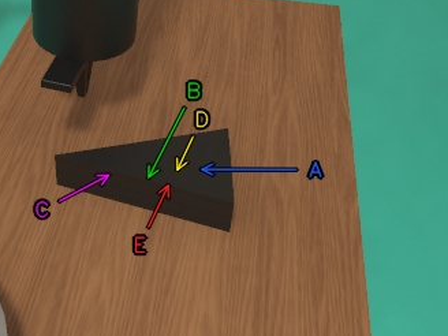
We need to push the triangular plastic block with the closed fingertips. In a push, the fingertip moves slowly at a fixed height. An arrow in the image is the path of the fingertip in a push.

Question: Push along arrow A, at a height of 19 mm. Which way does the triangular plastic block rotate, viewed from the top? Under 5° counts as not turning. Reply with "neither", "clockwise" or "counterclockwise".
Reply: neither
